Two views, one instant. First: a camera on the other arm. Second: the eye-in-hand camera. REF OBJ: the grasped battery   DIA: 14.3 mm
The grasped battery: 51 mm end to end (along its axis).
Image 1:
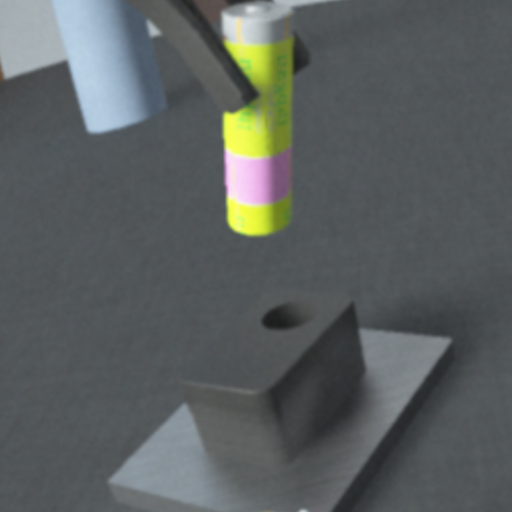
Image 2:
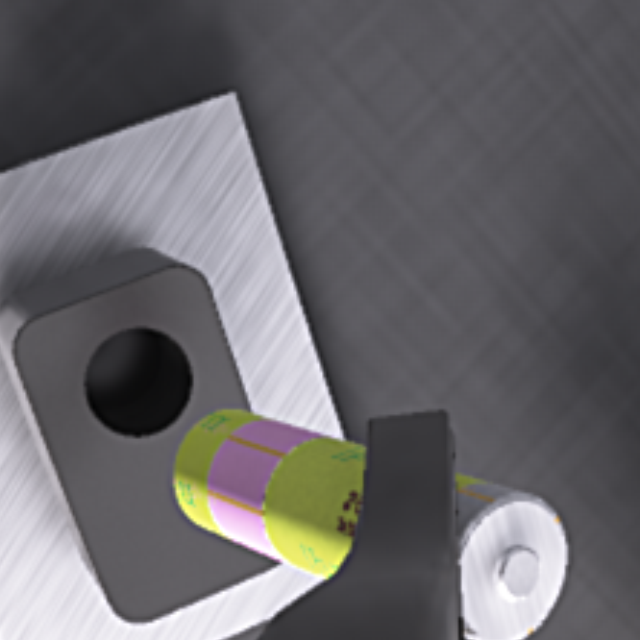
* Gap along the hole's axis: 29 mm
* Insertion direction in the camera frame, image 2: [-0.45, -0.12, 0.88]
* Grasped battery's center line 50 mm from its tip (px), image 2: [512, 571]

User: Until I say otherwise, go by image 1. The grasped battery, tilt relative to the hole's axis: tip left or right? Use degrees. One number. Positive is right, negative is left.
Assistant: -10

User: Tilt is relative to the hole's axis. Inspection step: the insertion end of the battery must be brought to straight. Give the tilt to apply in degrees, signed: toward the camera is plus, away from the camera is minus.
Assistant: 12°

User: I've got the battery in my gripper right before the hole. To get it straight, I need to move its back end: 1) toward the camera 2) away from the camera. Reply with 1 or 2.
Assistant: 2
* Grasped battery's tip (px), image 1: [260, 219]

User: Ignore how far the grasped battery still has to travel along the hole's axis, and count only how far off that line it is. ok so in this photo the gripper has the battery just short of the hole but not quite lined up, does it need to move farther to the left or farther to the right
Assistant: farther to the right

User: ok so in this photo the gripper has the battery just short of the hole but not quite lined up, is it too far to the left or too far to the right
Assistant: too far to the left
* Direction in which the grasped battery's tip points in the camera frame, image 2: [-0.67, -0.08, 0.74]

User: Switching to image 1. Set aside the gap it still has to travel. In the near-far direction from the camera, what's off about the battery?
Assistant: It's too near the camera.

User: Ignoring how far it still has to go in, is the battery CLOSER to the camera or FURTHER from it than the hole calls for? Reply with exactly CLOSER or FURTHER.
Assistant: CLOSER
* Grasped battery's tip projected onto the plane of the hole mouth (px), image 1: [285, 327]
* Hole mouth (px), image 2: [139, 382]
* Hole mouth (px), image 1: [289, 315]
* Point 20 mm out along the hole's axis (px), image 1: [273, 244]
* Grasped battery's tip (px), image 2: [225, 468]
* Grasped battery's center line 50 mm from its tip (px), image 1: [258, 10]
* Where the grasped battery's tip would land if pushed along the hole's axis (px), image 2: [167, 415]
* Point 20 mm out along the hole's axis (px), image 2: [174, 415]
